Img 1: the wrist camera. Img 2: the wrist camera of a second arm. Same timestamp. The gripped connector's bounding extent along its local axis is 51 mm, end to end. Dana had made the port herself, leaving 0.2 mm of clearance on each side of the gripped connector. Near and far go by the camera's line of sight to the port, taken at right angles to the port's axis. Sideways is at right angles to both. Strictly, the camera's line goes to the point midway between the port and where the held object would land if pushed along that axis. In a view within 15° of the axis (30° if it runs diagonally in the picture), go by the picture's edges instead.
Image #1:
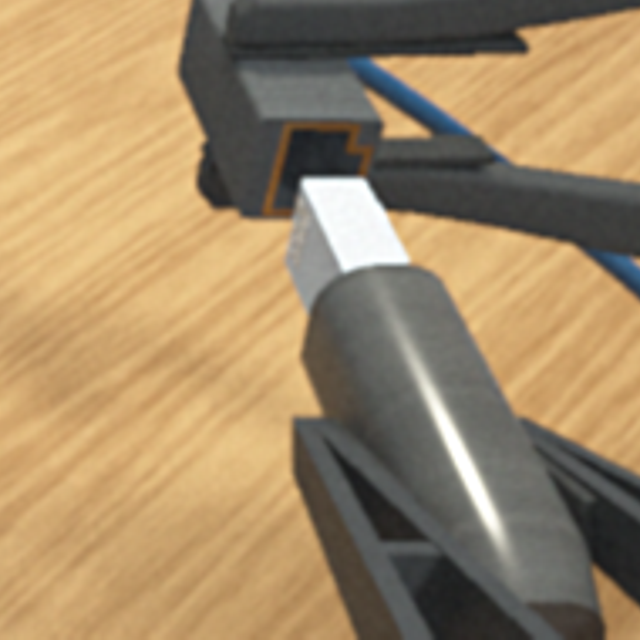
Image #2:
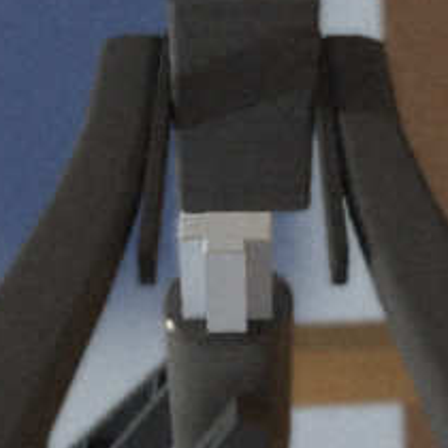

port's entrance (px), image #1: [310, 170]
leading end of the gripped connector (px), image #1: [322, 219]
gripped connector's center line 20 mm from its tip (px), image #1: [389, 362]
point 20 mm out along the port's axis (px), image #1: [376, 296]
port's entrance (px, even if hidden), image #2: [243, 169]
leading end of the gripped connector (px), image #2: [225, 219]
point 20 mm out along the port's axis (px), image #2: [242, 288]
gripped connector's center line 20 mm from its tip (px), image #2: [229, 325]
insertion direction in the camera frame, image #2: [0.00, -0.84, -0.54]
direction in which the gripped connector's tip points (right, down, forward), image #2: [-0.01, -0.83, -0.56]
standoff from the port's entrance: 11 mm
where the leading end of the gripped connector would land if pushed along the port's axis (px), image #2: [225, 153]
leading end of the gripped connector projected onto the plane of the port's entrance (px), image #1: [290, 155]
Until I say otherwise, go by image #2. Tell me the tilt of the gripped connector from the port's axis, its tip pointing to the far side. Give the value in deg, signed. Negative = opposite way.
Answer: -1
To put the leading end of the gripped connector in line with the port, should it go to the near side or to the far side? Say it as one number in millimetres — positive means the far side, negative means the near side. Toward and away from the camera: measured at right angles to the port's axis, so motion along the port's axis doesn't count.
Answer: -3
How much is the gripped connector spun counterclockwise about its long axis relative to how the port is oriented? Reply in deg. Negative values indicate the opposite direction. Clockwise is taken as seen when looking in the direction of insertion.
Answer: 2
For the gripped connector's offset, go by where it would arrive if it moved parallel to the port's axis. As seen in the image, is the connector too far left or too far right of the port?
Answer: Too far left
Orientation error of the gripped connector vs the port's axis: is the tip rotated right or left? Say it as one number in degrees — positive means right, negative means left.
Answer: -1
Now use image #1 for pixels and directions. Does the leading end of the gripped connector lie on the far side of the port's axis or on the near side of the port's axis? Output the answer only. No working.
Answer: near side
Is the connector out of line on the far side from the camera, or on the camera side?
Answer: On the camera side, 3 mm.
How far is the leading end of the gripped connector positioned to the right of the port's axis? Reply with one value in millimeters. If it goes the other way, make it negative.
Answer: -1
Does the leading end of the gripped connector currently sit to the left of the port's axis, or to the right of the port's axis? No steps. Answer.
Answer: left
